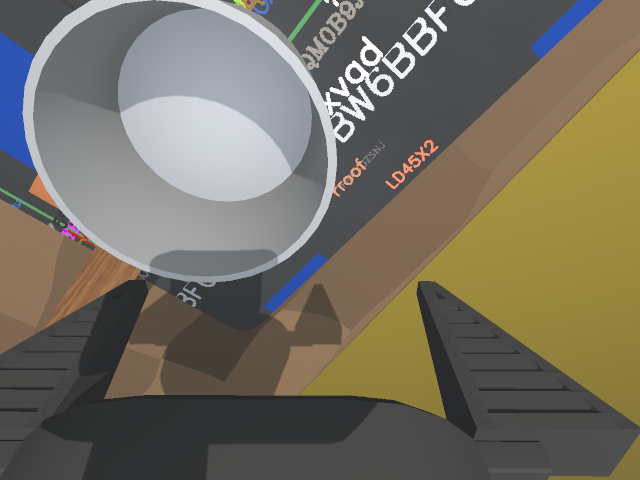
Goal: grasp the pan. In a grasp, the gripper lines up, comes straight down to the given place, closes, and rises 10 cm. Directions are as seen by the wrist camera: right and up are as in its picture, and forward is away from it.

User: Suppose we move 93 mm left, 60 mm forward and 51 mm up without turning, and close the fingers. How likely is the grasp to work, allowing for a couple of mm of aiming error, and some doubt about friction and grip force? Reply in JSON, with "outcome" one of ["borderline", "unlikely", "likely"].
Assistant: {"outcome": "likely"}

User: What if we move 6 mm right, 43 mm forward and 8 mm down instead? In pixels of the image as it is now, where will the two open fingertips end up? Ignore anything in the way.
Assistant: [205, 295] and [406, 296]

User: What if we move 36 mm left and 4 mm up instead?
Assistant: [22, 271] and [293, 273]

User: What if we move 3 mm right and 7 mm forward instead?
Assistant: [166, 283] and [422, 284]

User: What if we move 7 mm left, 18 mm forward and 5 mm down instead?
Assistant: [148, 295] and [384, 296]
